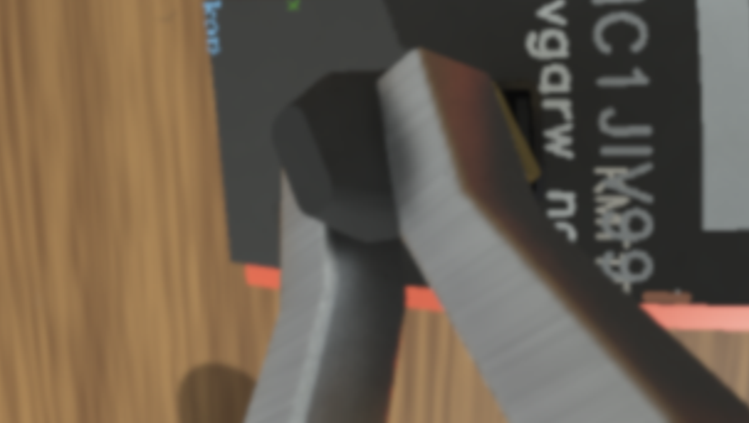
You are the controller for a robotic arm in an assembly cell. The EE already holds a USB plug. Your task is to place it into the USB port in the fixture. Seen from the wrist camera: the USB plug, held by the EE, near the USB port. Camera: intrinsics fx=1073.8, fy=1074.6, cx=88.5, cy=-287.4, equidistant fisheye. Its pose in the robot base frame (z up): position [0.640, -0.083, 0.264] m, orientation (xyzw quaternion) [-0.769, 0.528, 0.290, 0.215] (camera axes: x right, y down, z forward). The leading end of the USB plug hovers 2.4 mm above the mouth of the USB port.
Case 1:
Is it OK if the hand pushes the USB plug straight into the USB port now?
No. Swing the USB plug's rear end 19.3 degrees to the right and 9.4 degrees toward the bottom of the picture, pivoting on its tip. Turn it 36.8 degrees clockwise, as seen from its rear end. Shift the USB plug 1.3 mm toward the bottom of the picture. Then slide it straight in.
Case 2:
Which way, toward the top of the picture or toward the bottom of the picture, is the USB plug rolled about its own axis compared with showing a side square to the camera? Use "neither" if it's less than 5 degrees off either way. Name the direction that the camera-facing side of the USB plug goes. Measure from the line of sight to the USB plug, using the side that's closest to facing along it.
up
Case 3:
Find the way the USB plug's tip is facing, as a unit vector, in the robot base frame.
[-0.03, -0.37, -0.93]
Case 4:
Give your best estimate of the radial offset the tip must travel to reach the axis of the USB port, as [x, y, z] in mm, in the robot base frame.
[-1.1, -0.7, 0.0]
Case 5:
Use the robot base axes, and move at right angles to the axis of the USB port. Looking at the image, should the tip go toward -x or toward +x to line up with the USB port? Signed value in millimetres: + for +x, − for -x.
-1.1
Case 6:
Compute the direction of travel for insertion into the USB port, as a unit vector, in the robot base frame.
[0.00, 0.00, -1.00]
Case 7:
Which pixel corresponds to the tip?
(505, 137)
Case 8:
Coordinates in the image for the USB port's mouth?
(514, 142)
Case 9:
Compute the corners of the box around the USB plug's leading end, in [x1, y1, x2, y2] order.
[469, 80, 543, 195]
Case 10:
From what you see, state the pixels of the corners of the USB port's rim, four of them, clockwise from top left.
(491, 89), (531, 89), (536, 194), (497, 192)
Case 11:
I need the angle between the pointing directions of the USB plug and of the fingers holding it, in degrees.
70.1
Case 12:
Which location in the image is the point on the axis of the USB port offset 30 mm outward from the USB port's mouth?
(391, 248)
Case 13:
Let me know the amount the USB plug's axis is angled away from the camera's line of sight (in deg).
38.9
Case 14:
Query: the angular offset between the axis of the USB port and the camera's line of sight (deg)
27.4
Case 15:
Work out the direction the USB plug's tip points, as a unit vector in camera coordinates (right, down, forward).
[0.87, 0.18, 0.46]
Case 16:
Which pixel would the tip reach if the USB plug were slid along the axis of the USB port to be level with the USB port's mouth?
(513, 130)
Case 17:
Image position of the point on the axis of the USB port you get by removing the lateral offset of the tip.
(506, 149)
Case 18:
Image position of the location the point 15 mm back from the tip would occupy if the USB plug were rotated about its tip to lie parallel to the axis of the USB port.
(449, 185)
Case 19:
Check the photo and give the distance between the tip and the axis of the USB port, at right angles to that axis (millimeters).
1.3
